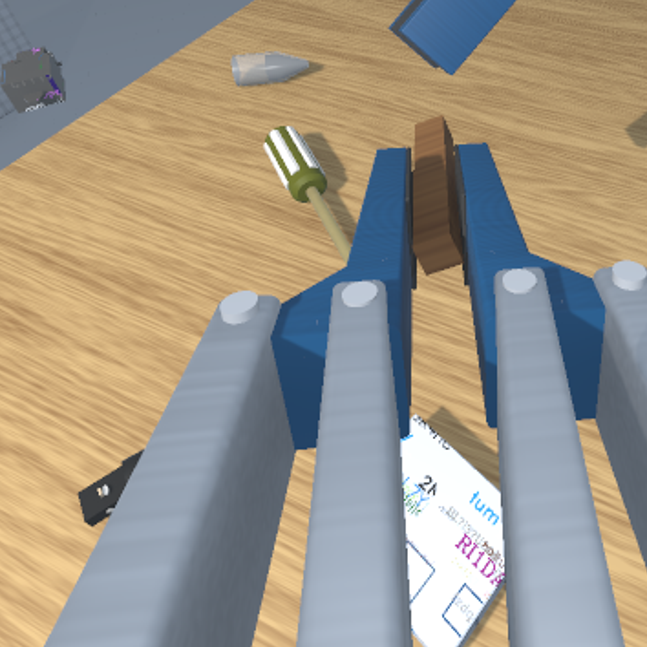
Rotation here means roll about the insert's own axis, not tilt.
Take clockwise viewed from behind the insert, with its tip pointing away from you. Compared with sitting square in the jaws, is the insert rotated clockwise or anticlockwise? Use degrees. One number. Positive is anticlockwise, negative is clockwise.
18

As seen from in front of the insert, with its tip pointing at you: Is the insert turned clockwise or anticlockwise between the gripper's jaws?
clockwise
